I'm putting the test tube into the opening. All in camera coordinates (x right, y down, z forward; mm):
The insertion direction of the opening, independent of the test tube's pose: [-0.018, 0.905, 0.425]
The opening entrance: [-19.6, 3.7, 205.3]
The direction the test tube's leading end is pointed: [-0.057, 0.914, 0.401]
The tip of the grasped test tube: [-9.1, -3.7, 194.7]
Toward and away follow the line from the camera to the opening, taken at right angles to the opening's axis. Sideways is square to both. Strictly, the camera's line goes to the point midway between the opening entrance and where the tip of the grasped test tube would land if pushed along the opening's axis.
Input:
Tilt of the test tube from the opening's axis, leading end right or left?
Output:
left
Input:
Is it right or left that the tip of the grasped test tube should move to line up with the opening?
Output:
left
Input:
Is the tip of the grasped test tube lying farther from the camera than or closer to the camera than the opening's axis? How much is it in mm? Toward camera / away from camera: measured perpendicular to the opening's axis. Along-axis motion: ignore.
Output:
7.2 mm closer
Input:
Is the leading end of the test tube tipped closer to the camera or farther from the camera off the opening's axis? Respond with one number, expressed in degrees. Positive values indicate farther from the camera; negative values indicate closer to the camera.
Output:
-1.3
